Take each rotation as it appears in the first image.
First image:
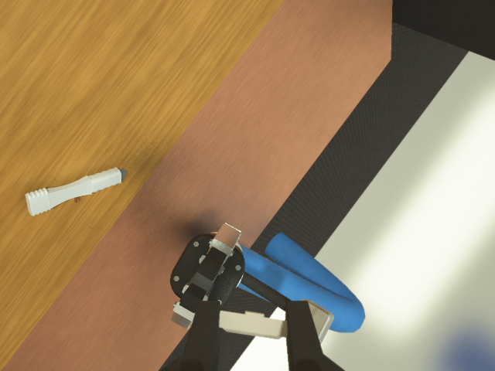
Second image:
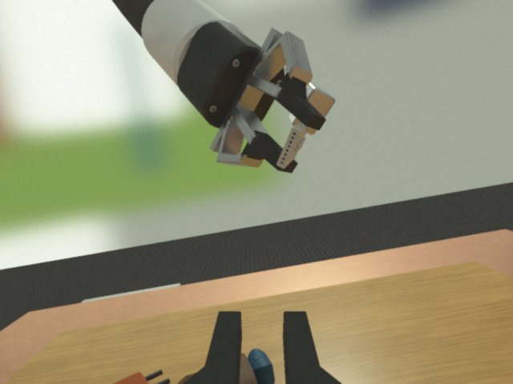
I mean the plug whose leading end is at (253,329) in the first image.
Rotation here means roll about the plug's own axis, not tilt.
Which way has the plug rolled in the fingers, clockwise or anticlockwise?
clockwise
